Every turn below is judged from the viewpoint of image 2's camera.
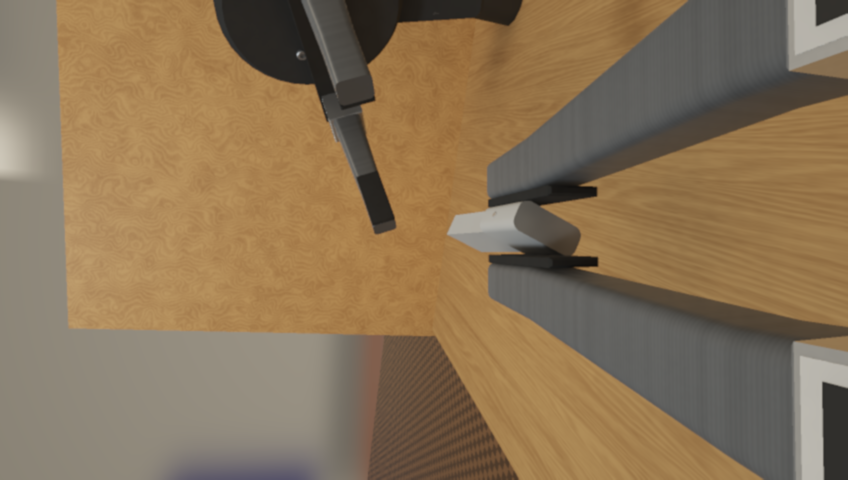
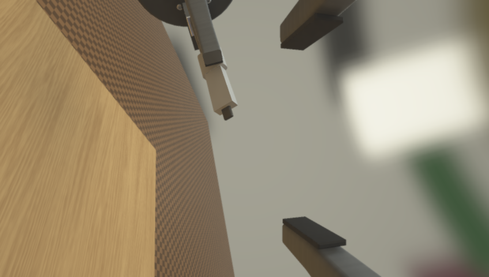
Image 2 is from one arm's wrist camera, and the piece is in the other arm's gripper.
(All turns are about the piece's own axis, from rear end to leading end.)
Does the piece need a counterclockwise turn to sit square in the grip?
no
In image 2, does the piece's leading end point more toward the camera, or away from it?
toward
